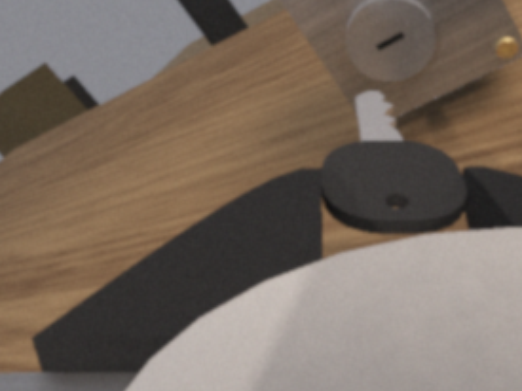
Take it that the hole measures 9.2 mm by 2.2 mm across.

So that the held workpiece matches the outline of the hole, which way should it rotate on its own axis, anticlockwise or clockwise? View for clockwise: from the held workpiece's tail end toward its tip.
anticlockwise
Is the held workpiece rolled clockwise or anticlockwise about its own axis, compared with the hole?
clockwise
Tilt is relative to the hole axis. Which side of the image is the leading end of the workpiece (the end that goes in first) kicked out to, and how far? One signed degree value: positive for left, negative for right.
6°
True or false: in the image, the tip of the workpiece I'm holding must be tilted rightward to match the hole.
True
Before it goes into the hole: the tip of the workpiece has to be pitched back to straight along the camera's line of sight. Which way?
Toward the lens
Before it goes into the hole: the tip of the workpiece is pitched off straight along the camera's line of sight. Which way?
Away from the lens
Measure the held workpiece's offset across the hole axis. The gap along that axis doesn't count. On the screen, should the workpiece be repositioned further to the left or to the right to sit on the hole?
It should be repositioned further to the right.
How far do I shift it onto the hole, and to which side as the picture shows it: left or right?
4.9 mm to the right
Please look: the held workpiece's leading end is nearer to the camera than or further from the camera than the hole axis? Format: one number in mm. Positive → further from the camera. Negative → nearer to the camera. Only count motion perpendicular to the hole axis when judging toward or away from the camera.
-0.5
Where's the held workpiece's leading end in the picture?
x=372, y=94
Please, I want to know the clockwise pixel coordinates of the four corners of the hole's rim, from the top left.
x=375, y=45, x=401, y=31, x=405, y=37, x=378, y=51
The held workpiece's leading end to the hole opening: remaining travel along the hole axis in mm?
36.8 mm
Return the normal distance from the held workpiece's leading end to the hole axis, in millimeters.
4.9 mm
